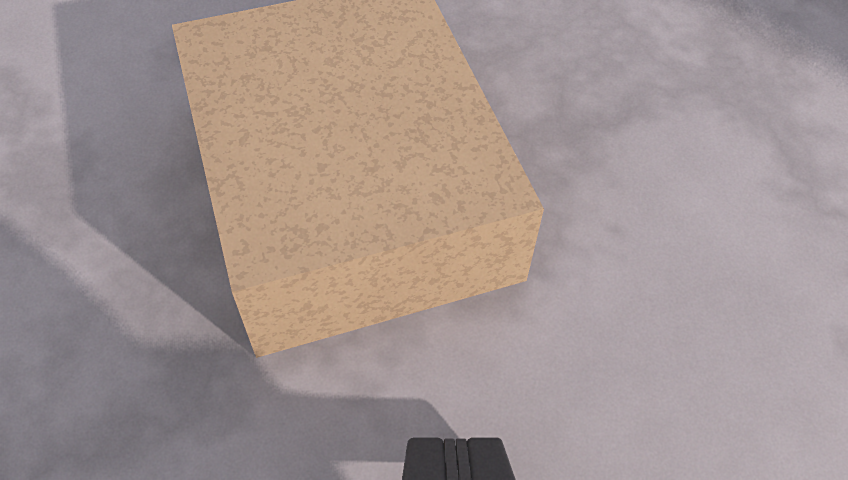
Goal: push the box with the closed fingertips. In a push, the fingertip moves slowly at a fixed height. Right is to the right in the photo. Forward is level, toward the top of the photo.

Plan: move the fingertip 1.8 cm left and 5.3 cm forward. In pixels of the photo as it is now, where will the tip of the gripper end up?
[382, 254]

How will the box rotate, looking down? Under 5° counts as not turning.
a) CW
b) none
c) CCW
b
